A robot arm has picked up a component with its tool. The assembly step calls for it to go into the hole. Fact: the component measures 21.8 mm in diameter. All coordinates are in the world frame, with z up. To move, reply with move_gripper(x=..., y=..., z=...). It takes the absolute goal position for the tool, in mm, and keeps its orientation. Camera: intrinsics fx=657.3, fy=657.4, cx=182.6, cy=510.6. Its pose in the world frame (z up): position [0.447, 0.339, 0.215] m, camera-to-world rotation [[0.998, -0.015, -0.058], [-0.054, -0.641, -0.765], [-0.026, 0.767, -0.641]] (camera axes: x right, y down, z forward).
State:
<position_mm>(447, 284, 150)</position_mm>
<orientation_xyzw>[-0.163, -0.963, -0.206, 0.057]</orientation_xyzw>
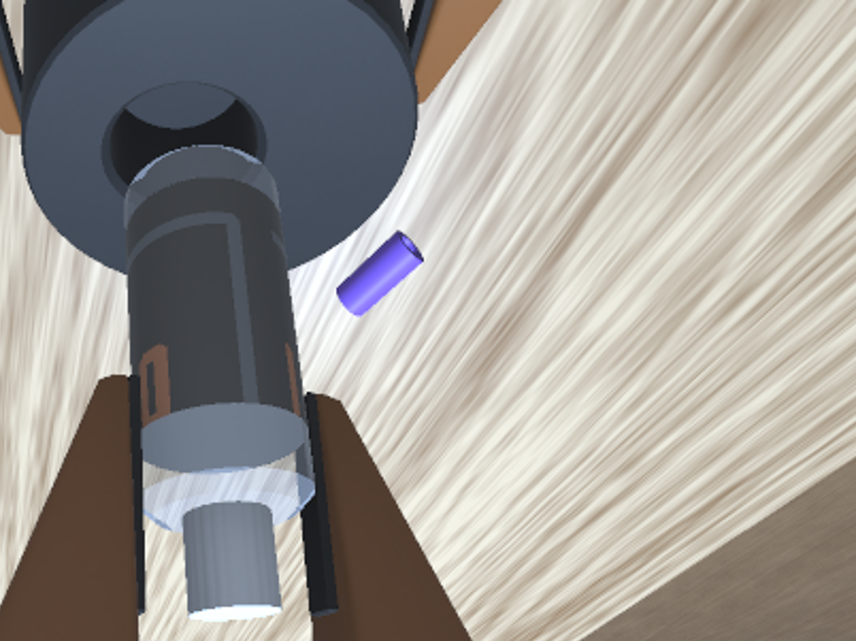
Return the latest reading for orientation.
[-0.163, -0.963, -0.206, 0.057]
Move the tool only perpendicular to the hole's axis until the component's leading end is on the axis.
move_gripper(x=445, y=275, z=146)
